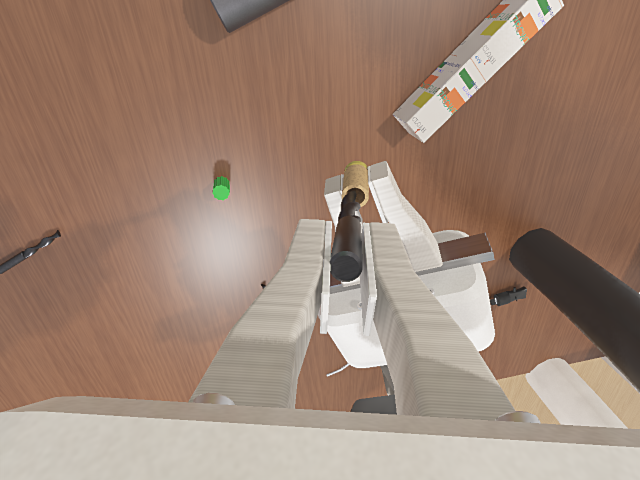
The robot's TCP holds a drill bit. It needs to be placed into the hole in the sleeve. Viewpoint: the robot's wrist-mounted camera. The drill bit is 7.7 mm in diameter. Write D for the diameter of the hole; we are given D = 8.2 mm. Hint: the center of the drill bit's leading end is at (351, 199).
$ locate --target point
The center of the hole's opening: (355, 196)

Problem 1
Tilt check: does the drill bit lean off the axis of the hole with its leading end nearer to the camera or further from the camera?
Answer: Further
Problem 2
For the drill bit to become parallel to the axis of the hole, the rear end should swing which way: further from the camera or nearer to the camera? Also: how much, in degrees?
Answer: 18° further
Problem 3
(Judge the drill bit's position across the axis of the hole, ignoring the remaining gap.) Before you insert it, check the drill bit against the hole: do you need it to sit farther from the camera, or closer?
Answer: Closer
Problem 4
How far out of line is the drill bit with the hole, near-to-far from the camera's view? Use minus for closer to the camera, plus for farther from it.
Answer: +0.8 mm
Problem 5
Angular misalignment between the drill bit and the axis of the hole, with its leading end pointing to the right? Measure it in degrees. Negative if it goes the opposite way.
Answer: 0
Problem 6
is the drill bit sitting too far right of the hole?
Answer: no
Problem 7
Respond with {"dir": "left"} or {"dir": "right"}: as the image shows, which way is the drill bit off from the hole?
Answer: {"dir": "left"}
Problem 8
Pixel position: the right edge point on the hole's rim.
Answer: (365, 197)
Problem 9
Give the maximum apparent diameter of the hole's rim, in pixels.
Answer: 20
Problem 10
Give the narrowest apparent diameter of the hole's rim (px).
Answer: 17
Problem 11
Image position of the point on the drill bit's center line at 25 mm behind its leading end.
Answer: (349, 215)
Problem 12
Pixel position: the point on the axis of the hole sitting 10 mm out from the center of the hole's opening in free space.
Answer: (354, 209)
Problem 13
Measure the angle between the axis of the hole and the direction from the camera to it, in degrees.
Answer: 30
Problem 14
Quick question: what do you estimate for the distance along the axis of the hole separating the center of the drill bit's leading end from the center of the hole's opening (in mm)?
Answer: 1.2
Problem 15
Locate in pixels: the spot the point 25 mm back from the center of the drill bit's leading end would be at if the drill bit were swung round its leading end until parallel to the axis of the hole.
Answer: (348, 235)
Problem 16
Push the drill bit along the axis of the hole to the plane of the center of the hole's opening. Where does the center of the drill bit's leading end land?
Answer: (351, 198)
